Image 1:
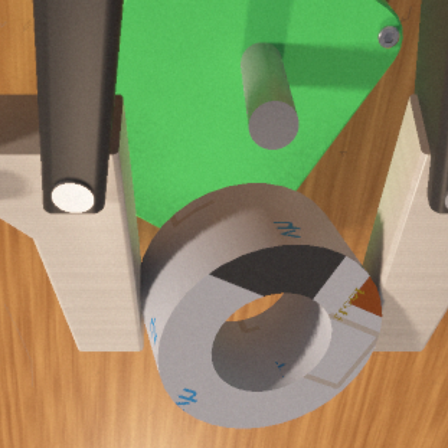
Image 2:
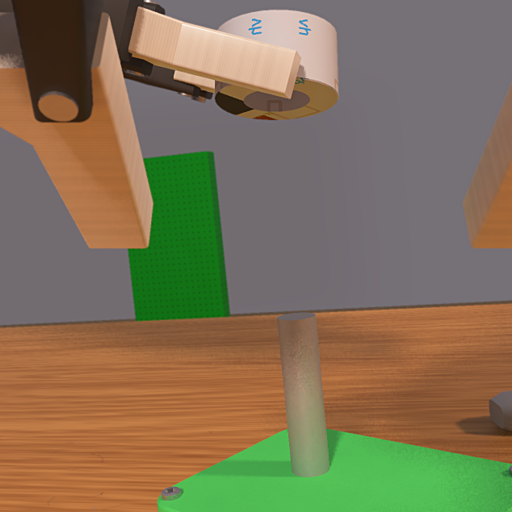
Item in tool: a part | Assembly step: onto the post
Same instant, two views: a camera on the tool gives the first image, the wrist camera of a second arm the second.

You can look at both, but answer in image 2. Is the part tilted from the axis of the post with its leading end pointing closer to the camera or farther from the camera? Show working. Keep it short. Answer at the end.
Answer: Leading end at (276, 100)
10 mm back along its center line: (276, 63)
If it were straight, that would be at (272, 61)
The difference has a component of 1.6 px farther from the camera
At about 0.71 px/mm, that's 1.6 / 0.71 = 2.3 mm
Its tail end leans asin(2.3 / 10) = 13° that way, so its leading end points closer to the camera
Answer: closer
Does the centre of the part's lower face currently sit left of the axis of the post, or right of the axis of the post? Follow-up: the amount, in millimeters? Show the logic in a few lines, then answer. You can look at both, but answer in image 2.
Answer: Leading end at (276, 100), post at (296, 316)
Gap along the axis ≈ 57.6 mm
Pushed straight on, it lands at (297, 322)
Its miss has a component of 1.1 px right
Scale that way ≈ 3.74 px/mm
Offset = 1.1 / 3.74 = 0.3 mm
Answer: right, 0.3 mm
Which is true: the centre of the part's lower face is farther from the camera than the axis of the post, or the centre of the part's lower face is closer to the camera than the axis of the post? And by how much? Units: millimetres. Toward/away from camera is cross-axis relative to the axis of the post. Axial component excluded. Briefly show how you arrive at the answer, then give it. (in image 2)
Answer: Image 2: leading end at (276, 100), post at (296, 316)
Image 1: leading end at (239, 276), post at (273, 125)
Let g be the gap along the axis, d the offset away from image 2's camera, and s the offset to the right in image 2
s ≈ 0.3 mm
In image 2 it looks 54.9 mm out along the axis: 0.98 g + 0.18 d = 54.9
In image 1 it looks -9.5 mm across the axis (right is positive): 0.99 d - 0.1 s = -9.5
Solving: g = 57.8 mm, d = -9.6 mm
Answer: closer, 9.6 mm
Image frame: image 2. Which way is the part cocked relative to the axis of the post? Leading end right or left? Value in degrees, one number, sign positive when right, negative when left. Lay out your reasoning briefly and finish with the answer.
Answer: Leading end at (276, 100)
10 mm back along its center line: (276, 63)
If it were straight, that would be at (272, 61)
The difference has a component of 3.0 px right
At about 3.92 px/mm, that's 3.0 / 3.92 = 0.8 mm
Its tail end leans asin(0.8 / 10) = 5° that way, so its leading end points left
Answer: -5
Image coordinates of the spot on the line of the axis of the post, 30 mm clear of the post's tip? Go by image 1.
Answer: (286, 187)
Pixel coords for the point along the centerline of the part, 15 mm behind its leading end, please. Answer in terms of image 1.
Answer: (268, 337)
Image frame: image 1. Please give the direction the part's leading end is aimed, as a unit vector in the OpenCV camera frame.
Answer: [-0.23, -0.62, 0.75]
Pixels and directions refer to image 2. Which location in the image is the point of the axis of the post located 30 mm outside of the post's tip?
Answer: (285, 207)
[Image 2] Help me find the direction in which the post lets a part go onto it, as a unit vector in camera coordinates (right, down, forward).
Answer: [0.10, 0.99, 0.07]
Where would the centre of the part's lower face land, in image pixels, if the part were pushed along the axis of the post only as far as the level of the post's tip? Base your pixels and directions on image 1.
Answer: (229, 133)
